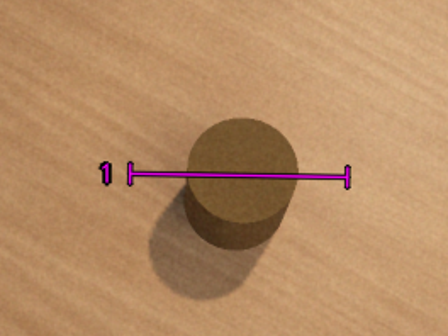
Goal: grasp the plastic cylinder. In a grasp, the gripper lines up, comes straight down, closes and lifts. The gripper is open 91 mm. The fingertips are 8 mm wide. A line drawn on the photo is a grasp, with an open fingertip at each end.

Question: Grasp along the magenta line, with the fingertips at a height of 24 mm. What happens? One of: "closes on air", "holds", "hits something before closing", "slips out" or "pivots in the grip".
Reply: holds
